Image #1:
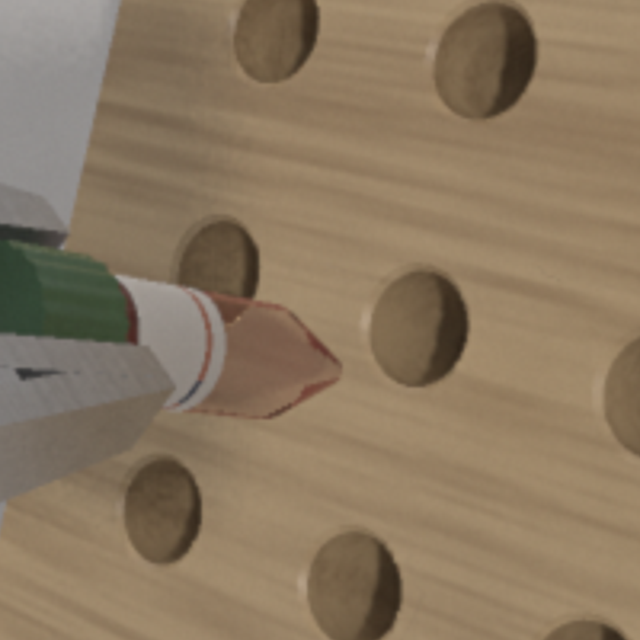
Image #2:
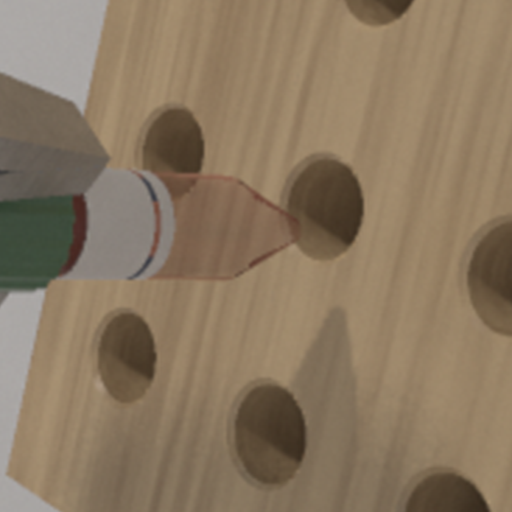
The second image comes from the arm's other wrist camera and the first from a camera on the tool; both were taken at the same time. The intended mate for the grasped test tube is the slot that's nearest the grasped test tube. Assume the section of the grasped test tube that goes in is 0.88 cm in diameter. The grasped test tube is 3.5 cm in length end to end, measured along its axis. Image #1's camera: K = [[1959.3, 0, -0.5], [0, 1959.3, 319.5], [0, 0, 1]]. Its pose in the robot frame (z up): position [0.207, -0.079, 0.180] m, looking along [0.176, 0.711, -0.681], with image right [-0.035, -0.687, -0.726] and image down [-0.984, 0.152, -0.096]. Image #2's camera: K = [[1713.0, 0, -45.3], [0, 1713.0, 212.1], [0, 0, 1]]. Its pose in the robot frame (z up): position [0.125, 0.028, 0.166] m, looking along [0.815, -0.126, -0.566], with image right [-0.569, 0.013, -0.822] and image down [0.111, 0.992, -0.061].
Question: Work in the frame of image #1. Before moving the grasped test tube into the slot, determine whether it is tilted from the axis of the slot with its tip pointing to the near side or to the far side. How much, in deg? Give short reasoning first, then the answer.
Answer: Tip at (331, 371)
30 mm back along its center line: (47, 330)
If it were straight, that would be at (56, 335)
The difference has a component of 10.1 px to the far side
At about 10.49 px/mm, that's 10.1 / 10.49 = 1.0 mm
Its rear end leans asin(1.0 / 30) = 2° that way, so its tip points to the near side
Answer: 2° to the near side
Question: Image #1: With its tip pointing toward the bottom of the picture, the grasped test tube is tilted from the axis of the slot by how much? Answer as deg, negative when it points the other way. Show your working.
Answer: Tip at (331, 371)
30 mm back along its center line: (47, 330)
If it were straight, that would be at (56, 335)
The difference has a component of 3.8 px toward the top of the picture
At about 14.96 px/mm, that's 3.8 / 14.96 = 0.3 mm
Its rear end leans asin(0.3 / 30) = 1° that way, so its tip points toward the bottom of the picture
Answer: 1
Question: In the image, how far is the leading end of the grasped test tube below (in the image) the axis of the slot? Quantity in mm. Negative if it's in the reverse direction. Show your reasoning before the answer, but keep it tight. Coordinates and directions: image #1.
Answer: Tip at (331, 371), slot at (413, 328)
Gap along the axis ≈ 7.5 mm
Pushed straight in, it lands at (388, 378)
Its miss has a component of 53.1 px toward the bottom of the picture
Scale that way ≈ 12.6 px/mm
Offset = 53.1 / 12.6 = 4.2 mm
Answer: 4.2
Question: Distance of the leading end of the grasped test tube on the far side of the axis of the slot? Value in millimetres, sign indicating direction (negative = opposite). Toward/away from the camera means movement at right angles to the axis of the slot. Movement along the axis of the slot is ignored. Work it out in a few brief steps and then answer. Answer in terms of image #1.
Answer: Image #1: tip at (331, 371), slot at (413, 328)
Image #2: tip at (291, 230), slot at (320, 209)
Let g be the gap along the axis, d the offset away from image #1's camera, and s the offset downward in image #1
s ≈ 4.2 mm
In image #1 it looks 5.6 mm out along the axis: 0.58 g + 0.82 d - 0.02 s = 5.6
In image #2 it looks 2.0 mm across the axis (down is positive): 1.0 d + 0.08 s = 2.0
Solving: g = 7.4 mm, d = 1.7 mm
Answer: 1.7
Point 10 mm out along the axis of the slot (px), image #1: (336, 316)
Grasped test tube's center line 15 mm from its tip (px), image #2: (158, 225)
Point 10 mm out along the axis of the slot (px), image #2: (239, 202)
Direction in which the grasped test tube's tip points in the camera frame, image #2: [0.83, 0.03, 0.56]
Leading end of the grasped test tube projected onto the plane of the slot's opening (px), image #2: (351, 235)
